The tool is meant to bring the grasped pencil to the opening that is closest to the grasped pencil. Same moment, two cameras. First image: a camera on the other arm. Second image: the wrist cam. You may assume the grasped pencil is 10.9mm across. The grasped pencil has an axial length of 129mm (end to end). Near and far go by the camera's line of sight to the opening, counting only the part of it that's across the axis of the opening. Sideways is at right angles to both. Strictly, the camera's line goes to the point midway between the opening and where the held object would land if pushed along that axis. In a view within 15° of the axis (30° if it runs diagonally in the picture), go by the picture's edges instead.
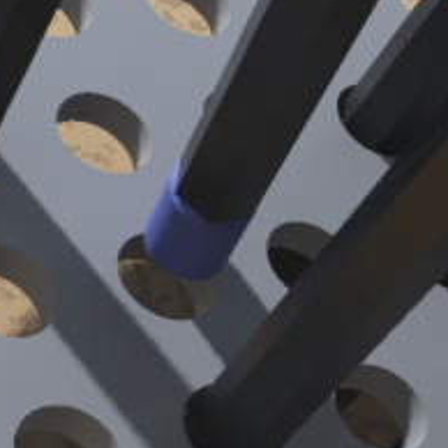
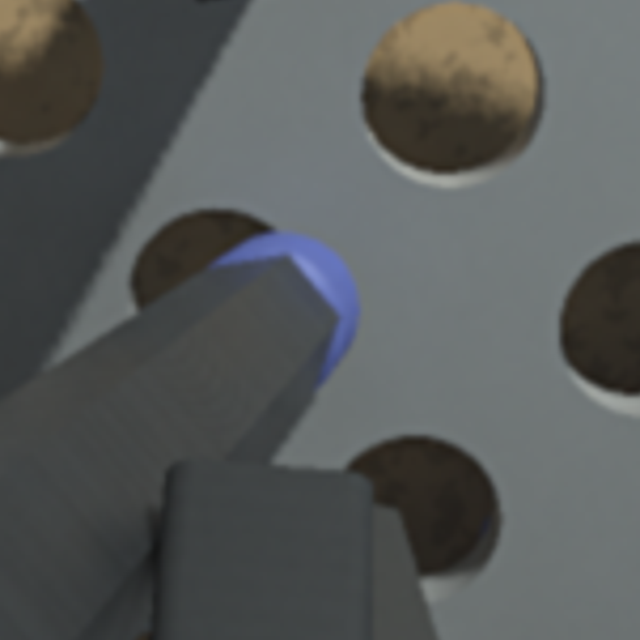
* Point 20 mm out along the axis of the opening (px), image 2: (210, 363)
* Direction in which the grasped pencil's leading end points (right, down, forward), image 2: [0.16, -0.13, 0.98]
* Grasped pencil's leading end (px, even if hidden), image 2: (285, 307)
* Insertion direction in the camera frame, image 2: [0.03, -0.23, 0.97]
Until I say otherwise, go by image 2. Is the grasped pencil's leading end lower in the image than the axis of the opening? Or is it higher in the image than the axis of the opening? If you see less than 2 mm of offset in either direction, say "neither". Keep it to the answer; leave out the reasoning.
neither
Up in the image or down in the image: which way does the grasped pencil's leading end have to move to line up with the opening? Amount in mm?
1 mm up
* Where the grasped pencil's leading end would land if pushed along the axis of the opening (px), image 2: (285, 304)
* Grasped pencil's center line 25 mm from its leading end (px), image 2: (233, 356)
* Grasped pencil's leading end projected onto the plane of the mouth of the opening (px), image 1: (181, 251)
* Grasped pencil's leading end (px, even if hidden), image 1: (184, 246)
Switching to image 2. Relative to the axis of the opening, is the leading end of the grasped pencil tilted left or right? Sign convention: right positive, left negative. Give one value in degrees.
8
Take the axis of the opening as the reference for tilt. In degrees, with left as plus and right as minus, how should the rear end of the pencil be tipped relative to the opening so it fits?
-8°
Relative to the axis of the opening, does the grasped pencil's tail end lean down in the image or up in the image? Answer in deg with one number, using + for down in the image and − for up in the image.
-6
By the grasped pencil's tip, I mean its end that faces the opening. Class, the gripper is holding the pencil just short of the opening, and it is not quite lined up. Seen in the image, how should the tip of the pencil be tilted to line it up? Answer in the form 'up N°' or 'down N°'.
up 6°
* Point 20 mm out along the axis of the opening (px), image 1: (239, 171)
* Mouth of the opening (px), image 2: (216, 297)
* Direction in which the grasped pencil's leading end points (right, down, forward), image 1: [-0.22, 0.38, 0.90]
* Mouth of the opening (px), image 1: (166, 275)
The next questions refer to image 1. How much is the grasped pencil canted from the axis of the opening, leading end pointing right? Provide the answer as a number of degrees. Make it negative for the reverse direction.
4
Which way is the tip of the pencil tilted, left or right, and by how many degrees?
Right, 4 degrees
